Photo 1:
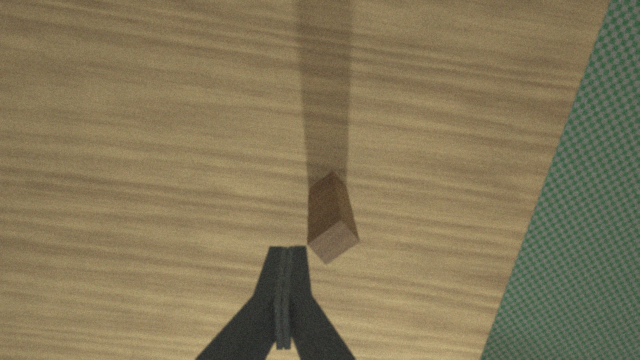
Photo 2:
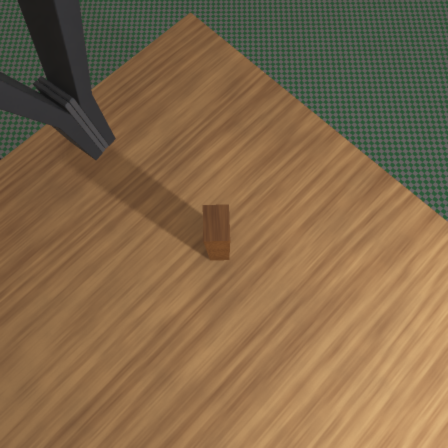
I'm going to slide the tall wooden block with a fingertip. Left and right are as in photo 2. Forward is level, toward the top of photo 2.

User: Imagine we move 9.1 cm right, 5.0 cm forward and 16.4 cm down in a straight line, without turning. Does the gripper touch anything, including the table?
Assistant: No
